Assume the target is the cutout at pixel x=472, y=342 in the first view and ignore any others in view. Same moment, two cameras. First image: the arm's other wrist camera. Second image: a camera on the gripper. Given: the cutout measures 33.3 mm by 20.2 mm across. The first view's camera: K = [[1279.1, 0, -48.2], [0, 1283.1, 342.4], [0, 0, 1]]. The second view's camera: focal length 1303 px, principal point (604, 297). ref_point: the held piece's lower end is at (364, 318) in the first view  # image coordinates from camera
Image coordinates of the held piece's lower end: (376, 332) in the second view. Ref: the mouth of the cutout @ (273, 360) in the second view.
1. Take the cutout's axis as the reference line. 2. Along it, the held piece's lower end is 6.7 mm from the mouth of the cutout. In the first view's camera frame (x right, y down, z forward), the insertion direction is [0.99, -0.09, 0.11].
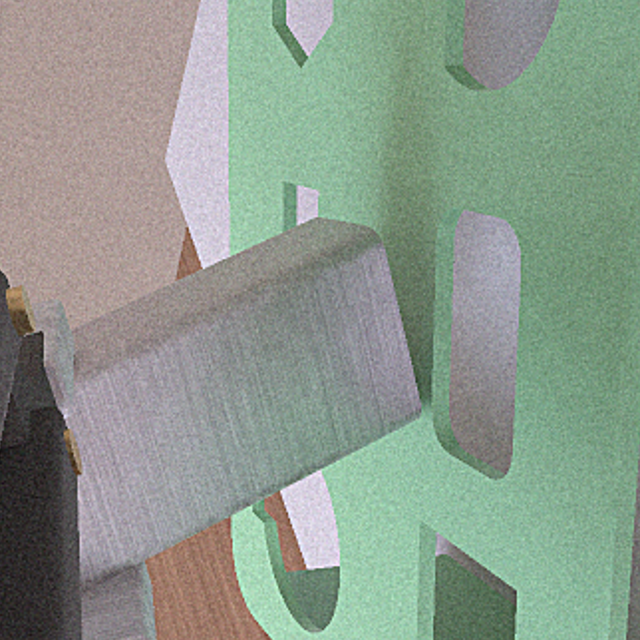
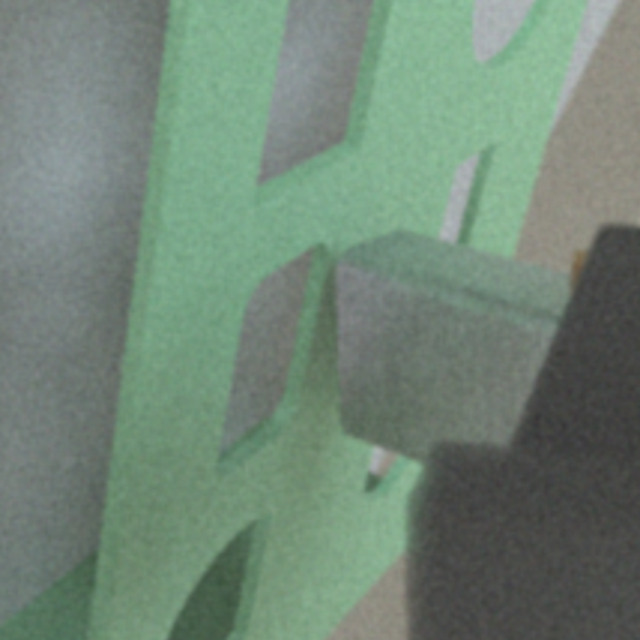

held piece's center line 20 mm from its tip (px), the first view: (247, 375)
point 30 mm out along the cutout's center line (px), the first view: (248, 362)
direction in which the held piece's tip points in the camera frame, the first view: [0.89, -0.40, 0.24]
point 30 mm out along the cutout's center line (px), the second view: (462, 456)
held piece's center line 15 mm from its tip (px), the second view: (456, 358)
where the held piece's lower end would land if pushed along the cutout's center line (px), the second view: (338, 313)
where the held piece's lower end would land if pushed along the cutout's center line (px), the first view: (409, 314)
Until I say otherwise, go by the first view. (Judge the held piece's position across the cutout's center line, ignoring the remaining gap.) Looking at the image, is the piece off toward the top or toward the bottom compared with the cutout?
It's off toward the top of the image.
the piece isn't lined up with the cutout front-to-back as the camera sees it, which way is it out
back, away from the camera
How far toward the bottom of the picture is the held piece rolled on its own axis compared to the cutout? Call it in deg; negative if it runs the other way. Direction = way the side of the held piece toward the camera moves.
2
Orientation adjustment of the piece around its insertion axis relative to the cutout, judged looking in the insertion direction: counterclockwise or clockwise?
counterclockwise
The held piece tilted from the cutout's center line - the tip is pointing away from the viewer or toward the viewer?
away
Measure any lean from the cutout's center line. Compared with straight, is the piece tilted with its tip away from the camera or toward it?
It's tilted with its tip away from the camera.
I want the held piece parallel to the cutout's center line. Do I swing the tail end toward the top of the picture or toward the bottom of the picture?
up
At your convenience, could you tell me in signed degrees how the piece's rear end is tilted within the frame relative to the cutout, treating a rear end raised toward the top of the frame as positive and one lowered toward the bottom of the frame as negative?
-19°
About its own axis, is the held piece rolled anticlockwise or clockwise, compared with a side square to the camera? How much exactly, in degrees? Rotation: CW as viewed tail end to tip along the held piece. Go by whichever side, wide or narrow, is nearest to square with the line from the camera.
26° clockwise
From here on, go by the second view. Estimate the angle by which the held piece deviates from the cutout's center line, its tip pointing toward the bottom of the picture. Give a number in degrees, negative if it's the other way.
6
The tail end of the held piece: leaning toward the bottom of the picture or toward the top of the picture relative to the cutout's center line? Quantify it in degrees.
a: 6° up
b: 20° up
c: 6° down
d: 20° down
a
